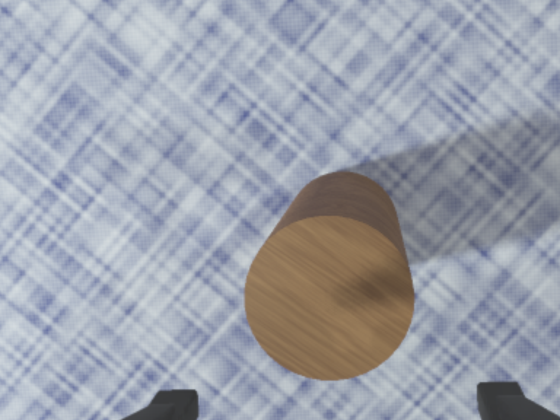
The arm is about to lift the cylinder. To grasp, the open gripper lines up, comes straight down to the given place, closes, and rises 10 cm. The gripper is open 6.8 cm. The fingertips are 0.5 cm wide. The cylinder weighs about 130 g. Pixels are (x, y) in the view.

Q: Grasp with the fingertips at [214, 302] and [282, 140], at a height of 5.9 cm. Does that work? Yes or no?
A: No
